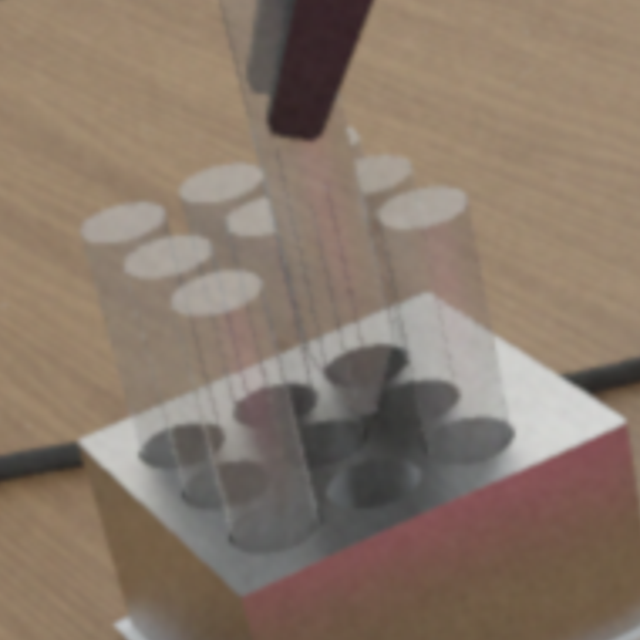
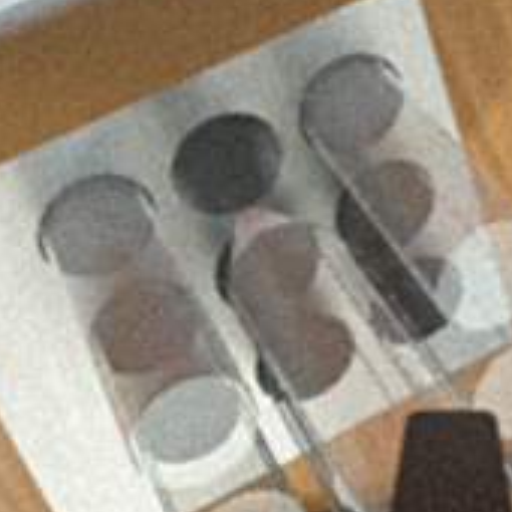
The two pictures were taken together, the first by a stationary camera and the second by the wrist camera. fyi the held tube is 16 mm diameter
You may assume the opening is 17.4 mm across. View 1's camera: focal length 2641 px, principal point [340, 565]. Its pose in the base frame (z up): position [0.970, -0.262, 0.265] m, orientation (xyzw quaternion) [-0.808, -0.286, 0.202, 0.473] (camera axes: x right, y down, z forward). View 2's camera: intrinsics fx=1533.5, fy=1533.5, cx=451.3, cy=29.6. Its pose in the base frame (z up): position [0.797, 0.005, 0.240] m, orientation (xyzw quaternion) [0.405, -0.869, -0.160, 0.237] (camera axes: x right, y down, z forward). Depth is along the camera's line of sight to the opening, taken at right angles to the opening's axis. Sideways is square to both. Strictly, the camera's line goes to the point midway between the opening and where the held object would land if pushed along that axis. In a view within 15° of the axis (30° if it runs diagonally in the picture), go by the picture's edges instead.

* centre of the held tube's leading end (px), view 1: [365, 409]
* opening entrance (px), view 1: [373, 483]
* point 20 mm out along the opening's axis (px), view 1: [352, 389]
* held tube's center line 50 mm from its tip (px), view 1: [306, 160]
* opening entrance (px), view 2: [227, 164]
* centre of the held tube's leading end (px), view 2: [250, 220]
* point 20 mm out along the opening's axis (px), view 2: [272, 233]
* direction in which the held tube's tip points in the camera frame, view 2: [-0.44, -0.39, 0.81]
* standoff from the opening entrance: 1.52 cm
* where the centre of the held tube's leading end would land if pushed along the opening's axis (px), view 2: [217, 168]
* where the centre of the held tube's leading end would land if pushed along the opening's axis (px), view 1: [381, 480]
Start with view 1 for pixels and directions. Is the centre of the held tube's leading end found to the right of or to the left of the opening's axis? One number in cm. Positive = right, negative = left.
+0.16
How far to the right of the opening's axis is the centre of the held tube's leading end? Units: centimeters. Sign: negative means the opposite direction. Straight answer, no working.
+0.16
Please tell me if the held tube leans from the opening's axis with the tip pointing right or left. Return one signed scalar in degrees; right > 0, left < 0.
+0.7
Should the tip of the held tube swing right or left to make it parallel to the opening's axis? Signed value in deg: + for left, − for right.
+0.7
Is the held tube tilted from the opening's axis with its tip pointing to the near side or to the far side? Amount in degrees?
far side, 0.9°
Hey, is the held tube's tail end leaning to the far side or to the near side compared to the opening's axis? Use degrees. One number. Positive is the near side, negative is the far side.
+0.9
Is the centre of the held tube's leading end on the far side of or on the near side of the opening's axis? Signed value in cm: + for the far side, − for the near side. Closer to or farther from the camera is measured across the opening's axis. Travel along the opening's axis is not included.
+0.04
